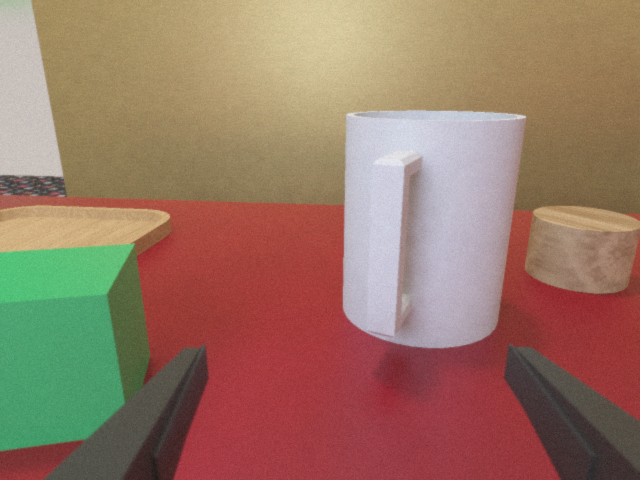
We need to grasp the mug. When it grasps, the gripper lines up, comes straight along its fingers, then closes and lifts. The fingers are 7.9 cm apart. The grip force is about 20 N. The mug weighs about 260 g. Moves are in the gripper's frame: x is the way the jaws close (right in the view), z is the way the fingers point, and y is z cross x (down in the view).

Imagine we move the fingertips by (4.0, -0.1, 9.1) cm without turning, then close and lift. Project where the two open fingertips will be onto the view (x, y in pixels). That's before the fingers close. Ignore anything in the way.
(341, 243) and (515, 243)

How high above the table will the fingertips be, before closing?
4.8 cm

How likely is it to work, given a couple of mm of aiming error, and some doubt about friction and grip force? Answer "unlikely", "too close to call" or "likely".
likely

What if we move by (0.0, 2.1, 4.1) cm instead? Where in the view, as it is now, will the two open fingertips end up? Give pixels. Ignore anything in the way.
(238, 345) and (454, 345)

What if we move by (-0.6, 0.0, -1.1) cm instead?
(172, 387) and (498, 386)

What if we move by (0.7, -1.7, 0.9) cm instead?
(236, 287) and (527, 287)

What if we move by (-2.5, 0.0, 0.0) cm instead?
(114, 361) and (412, 361)

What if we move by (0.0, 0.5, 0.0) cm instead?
(209, 377) and (503, 376)

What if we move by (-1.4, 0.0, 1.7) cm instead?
(173, 329) and (437, 329)
